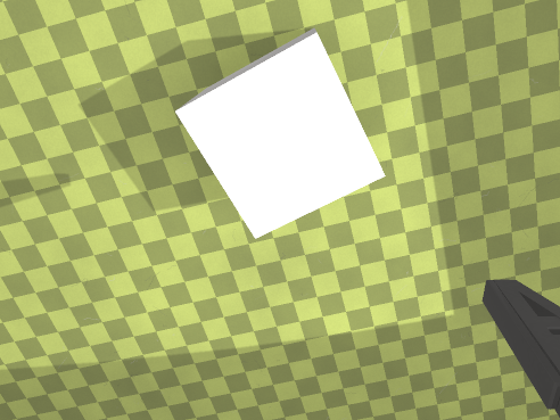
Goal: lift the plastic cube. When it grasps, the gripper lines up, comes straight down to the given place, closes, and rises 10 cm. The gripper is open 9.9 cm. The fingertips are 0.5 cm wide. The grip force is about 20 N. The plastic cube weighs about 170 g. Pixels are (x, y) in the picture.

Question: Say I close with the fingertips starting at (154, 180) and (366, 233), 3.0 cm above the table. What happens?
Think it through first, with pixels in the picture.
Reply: Way in: clear.
The fingers overlap it by 2.8 cm from their tips.
They meet a corner or a slope.
That's too steep for friction to hold.
Answer: It slips out as the fingers close.
